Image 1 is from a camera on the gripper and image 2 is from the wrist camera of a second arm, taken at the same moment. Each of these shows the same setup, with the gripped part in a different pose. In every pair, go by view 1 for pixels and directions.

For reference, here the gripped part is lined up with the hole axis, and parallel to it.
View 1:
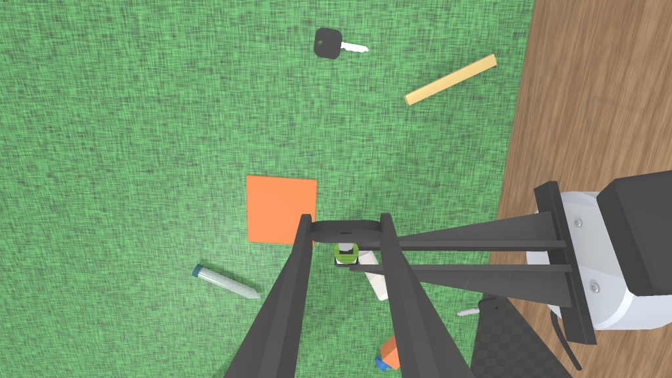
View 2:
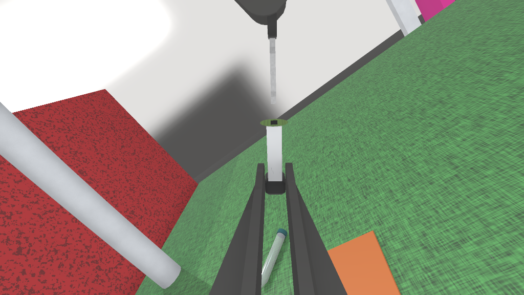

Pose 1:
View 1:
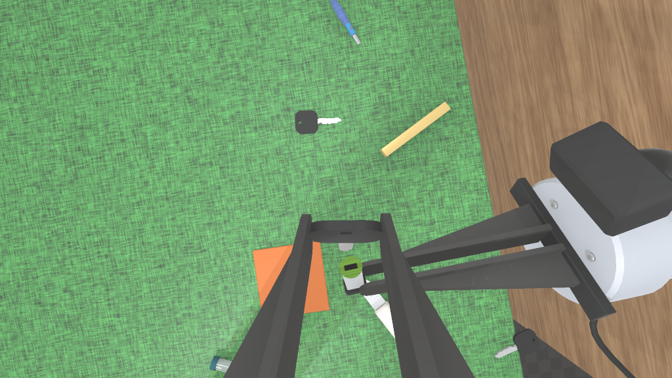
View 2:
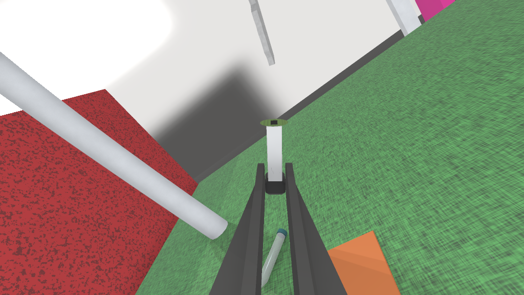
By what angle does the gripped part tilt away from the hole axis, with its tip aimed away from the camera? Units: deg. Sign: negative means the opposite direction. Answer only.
16.5

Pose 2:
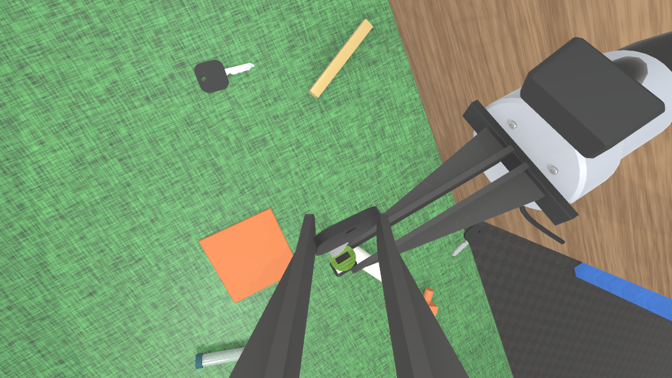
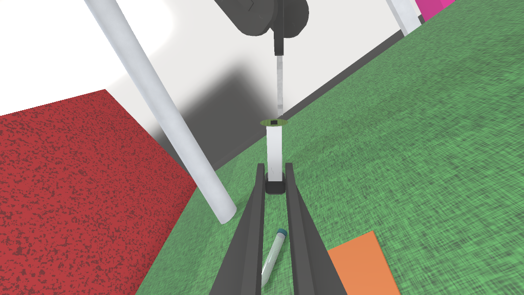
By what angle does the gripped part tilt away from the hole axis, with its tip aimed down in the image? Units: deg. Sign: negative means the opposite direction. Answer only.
3.7

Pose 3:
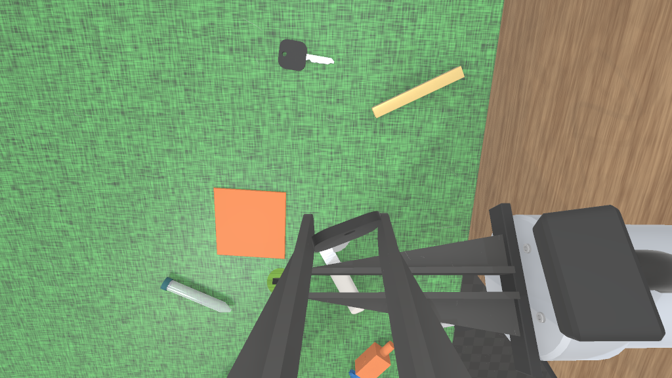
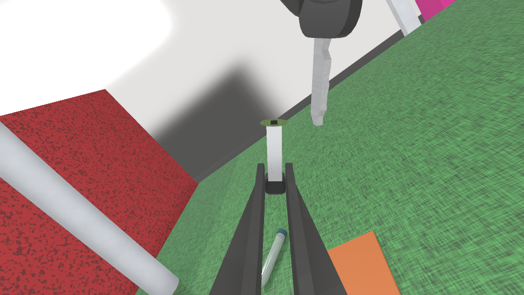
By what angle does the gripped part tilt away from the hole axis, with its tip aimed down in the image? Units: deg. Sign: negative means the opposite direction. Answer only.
0.1

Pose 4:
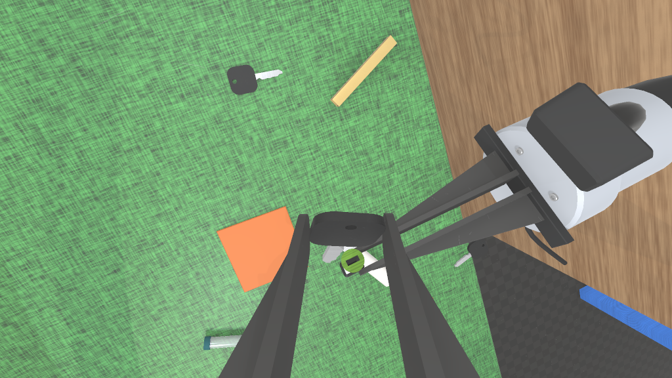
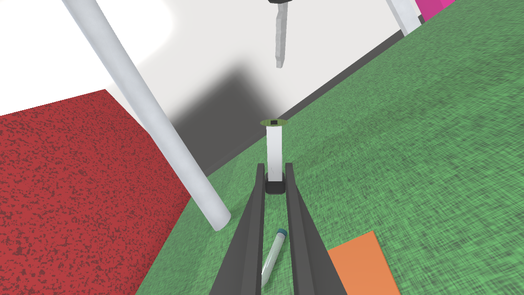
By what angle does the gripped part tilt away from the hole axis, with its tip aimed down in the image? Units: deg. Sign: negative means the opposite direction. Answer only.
9.3
